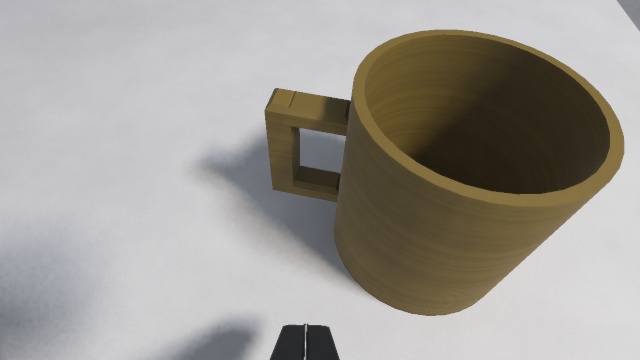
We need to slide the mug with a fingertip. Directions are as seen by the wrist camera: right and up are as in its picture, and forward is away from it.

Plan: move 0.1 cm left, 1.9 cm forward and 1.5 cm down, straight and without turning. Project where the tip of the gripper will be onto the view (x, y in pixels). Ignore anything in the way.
(305, 351)

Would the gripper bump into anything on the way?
No

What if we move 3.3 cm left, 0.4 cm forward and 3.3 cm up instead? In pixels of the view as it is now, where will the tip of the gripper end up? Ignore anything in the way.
(196, 214)

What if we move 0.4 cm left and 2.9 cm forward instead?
(298, 297)

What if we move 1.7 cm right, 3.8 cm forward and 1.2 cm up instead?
(353, 261)
